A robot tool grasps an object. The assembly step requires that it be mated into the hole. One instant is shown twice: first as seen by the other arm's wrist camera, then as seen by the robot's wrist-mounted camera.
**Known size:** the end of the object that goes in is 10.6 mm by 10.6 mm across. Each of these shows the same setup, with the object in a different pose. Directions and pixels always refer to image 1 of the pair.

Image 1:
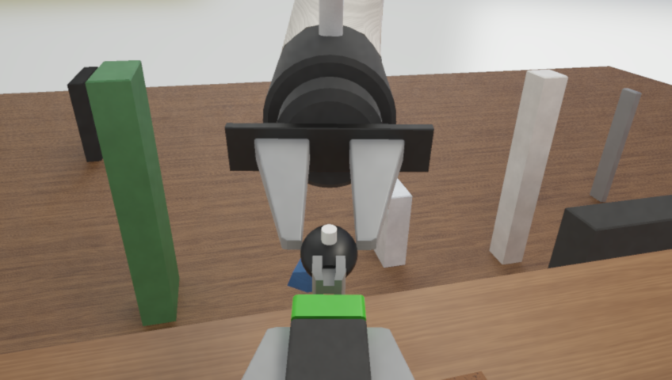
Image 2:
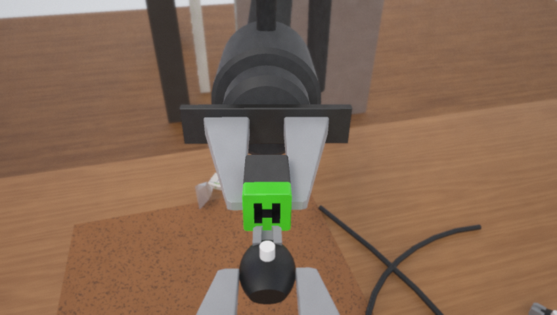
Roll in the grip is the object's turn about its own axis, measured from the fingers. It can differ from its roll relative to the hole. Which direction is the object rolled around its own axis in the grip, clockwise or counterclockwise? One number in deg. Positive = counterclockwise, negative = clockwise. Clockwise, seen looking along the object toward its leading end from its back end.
0
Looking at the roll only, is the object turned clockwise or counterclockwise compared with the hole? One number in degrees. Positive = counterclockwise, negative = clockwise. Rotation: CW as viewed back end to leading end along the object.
0
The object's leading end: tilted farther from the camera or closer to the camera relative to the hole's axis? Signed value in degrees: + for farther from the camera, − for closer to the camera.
0
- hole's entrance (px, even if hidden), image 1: [328, 318]
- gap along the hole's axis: 12 mm

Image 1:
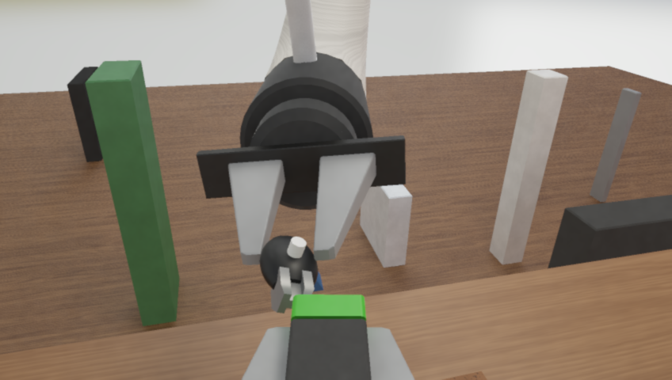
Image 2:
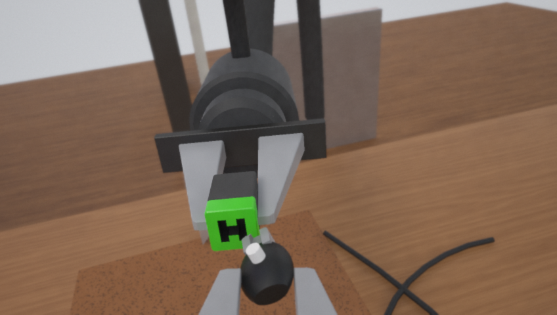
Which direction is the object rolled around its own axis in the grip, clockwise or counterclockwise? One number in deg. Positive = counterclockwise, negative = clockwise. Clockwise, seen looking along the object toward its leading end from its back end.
24
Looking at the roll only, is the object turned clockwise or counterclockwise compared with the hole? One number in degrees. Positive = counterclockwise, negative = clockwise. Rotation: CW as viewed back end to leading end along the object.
19
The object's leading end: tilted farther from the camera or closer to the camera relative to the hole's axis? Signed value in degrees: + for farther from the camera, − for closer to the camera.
0
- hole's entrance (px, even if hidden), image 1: [328, 318]
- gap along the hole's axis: 6 mm
